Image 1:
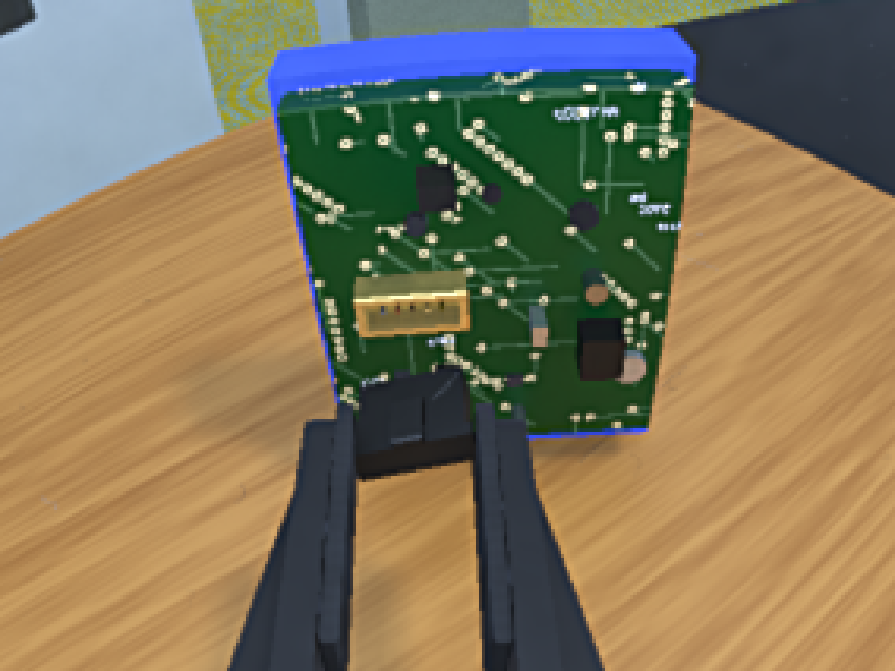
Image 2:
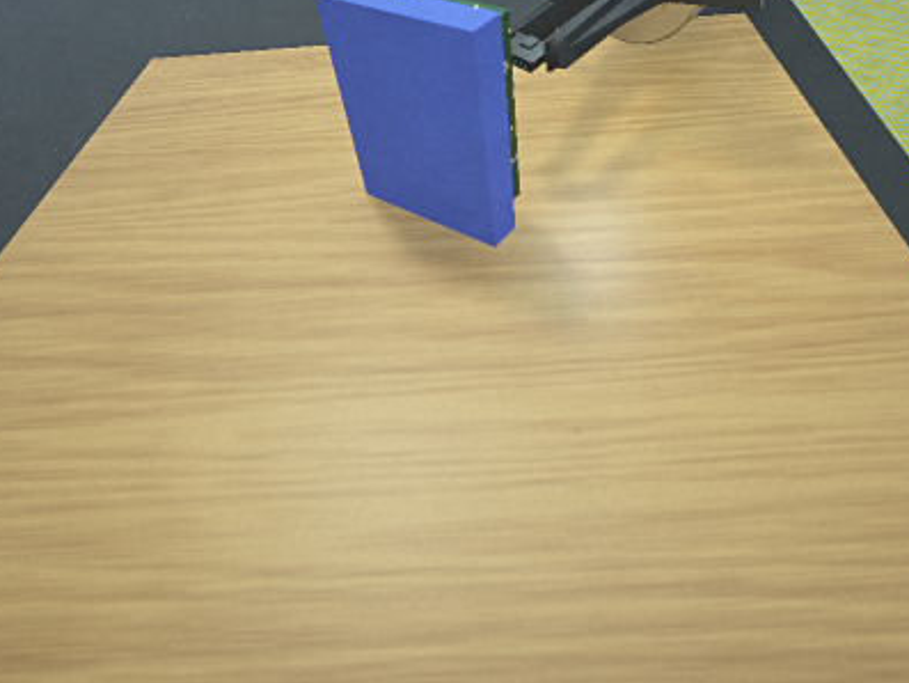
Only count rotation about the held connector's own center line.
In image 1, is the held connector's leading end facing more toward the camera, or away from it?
away
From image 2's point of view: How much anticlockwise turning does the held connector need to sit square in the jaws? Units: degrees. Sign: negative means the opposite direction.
16
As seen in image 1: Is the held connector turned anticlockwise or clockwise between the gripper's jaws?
anticlockwise
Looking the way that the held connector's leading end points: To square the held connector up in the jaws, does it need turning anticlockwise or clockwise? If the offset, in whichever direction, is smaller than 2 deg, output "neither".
clockwise
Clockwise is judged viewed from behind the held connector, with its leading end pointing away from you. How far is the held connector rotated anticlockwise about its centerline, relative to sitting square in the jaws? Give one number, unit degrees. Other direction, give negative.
16
